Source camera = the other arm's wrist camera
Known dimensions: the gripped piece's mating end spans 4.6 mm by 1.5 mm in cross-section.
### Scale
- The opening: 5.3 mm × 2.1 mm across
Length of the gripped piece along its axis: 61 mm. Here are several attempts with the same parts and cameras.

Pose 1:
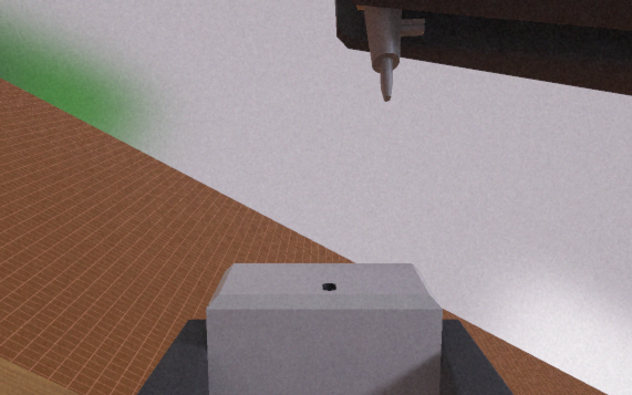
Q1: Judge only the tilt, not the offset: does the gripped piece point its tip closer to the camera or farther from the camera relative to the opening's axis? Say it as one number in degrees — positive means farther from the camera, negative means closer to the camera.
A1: -17.4

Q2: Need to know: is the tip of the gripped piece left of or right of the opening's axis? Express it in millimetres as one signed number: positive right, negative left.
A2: 8

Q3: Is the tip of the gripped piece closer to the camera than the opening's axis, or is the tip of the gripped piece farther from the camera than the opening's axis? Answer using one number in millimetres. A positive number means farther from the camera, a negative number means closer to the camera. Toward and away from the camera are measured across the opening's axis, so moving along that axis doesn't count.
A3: 0

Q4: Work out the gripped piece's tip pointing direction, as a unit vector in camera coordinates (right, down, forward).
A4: [0.05, 1.00, -0.03]

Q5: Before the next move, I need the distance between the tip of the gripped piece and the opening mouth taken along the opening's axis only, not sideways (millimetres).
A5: 28 mm

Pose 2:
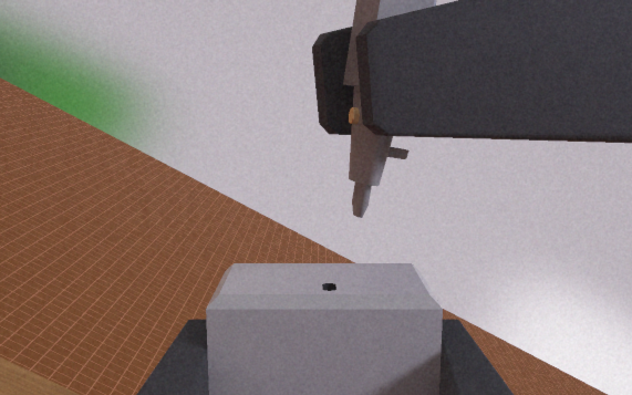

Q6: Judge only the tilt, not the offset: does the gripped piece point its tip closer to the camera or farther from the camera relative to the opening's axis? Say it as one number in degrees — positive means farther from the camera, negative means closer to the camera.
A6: -1.1

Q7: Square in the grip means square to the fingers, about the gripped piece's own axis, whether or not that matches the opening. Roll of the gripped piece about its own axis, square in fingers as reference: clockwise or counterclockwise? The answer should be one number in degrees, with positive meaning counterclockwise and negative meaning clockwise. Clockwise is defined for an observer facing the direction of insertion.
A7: -6.1

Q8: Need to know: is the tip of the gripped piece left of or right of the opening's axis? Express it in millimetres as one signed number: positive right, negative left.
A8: 4

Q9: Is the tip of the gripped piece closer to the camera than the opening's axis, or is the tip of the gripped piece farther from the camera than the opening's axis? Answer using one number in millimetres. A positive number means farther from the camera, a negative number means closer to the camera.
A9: 1

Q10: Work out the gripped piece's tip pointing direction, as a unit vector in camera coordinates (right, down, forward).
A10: [-0.15, 0.95, 0.25]

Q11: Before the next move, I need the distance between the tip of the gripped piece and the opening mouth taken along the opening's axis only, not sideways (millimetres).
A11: 11 mm

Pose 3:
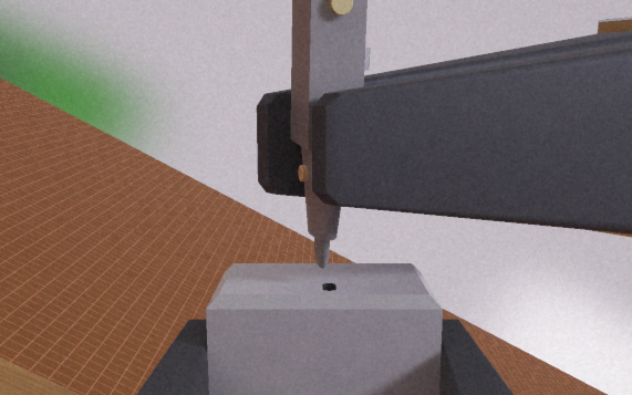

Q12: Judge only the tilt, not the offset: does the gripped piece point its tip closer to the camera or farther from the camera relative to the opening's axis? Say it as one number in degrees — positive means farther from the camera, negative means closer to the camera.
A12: 5.9

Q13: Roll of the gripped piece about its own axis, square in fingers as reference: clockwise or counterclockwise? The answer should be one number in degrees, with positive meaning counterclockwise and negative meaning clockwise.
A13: -17.6

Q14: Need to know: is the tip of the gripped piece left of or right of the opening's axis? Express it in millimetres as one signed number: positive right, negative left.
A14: -1

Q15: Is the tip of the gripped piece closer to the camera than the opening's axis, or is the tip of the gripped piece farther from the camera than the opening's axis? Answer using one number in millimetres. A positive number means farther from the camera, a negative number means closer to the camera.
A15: 2

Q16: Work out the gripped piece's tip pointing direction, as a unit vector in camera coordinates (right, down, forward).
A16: [-0.02, 0.93, 0.37]

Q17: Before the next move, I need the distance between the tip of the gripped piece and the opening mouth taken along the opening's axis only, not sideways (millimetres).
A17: 3 mm

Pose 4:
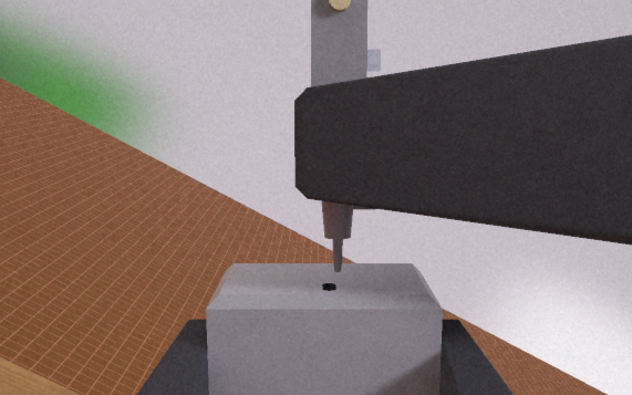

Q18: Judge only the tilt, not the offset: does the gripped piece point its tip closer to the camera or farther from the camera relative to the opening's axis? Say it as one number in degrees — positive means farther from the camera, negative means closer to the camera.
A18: -5.2

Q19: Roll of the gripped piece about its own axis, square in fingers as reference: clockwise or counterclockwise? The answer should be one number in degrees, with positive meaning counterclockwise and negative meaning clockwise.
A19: 0.0

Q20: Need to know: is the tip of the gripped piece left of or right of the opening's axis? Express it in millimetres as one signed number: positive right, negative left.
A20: 1

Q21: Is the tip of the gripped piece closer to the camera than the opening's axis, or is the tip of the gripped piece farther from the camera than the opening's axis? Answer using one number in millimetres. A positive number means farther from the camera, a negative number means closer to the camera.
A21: 0

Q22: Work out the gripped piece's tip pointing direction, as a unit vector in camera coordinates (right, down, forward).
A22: [0.00, 0.98, 0.18]

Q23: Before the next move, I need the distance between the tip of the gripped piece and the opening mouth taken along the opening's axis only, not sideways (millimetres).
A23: 3 mm

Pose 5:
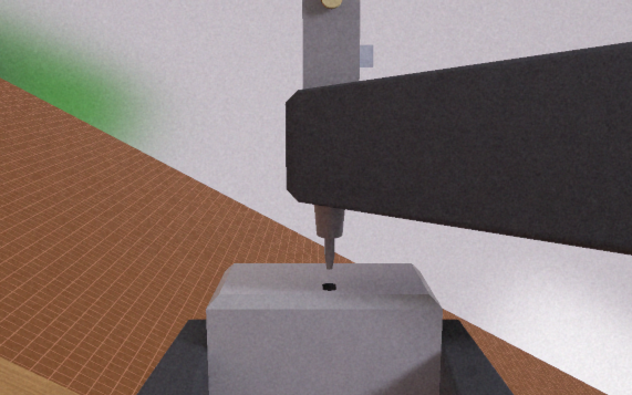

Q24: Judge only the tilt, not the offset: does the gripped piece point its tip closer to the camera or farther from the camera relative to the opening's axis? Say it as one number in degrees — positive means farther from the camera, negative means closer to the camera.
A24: 0.0

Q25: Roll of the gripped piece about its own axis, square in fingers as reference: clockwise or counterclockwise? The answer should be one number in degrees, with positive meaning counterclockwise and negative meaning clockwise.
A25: 0.0

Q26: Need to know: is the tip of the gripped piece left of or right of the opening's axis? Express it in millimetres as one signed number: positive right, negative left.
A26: 0

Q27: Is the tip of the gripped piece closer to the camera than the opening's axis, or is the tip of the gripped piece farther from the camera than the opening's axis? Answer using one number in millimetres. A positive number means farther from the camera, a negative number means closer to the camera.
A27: 0

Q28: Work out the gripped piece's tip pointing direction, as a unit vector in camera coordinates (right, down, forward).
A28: [0.00, 0.96, 0.27]

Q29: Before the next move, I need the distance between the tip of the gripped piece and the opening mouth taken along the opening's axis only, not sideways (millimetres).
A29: 3 mm

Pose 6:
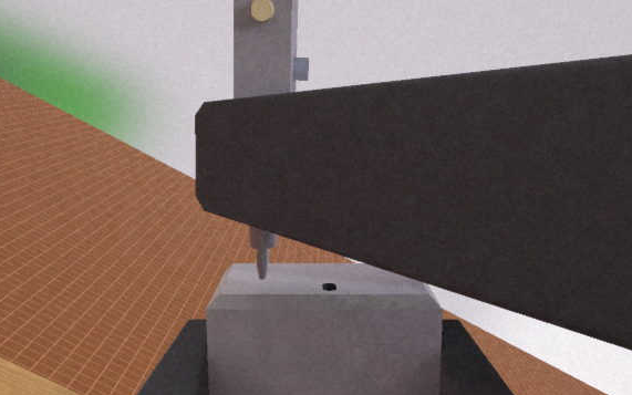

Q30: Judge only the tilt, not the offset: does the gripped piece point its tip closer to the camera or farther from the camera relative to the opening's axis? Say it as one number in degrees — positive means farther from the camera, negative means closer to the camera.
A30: 2.1

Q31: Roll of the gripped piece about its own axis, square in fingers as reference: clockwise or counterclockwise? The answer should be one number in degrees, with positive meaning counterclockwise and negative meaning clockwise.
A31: 19.3

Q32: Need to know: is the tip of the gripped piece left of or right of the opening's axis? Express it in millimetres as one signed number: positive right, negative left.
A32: -10

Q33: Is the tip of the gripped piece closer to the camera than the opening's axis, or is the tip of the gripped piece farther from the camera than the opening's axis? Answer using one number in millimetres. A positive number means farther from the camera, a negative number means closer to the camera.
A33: 1

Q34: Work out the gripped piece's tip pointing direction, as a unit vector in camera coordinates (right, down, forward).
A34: [-0.03, 0.95, 0.30]

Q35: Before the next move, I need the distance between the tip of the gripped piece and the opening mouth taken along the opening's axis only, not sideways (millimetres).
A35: 1 mm

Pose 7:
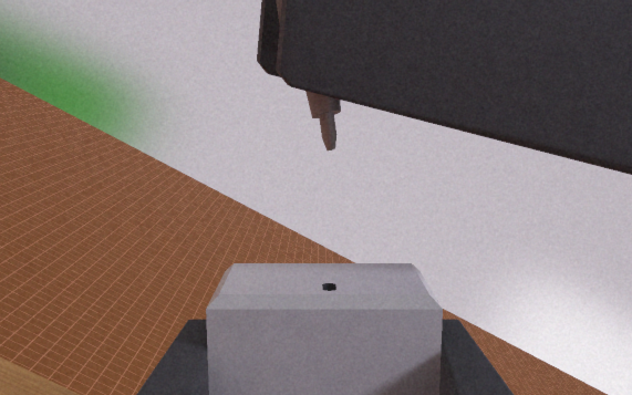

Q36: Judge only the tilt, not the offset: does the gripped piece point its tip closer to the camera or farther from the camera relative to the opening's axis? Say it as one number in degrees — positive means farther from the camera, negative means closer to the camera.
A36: -6.7

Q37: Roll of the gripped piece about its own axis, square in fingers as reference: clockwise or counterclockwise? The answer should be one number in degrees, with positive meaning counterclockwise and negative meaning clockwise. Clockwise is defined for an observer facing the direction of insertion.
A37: 1.6

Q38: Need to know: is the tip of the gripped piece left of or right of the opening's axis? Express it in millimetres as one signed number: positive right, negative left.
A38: 0

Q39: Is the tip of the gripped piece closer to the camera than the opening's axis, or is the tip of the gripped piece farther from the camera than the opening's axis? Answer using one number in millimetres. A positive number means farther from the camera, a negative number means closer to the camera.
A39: 1

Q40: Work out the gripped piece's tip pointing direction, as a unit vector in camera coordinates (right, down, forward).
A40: [0.15, 0.98, 0.15]

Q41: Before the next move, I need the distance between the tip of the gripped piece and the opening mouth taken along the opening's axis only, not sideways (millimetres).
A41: 21 mm

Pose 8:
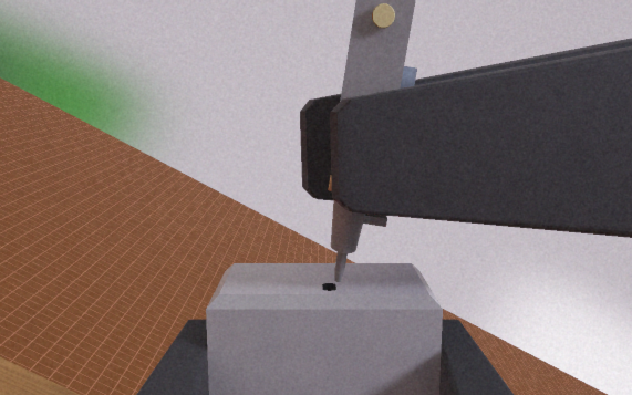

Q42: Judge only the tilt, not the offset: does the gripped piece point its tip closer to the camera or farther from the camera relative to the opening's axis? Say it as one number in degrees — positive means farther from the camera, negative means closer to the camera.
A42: 2.5

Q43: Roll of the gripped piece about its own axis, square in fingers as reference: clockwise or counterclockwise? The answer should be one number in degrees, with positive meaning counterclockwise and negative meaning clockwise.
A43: -17.9

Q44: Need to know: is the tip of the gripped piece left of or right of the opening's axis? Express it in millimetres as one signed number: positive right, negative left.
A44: 1

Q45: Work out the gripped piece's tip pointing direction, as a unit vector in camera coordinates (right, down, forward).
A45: [-0.15, 0.94, 0.31]

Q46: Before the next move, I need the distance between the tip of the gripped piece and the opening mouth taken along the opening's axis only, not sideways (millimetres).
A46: 1 mm
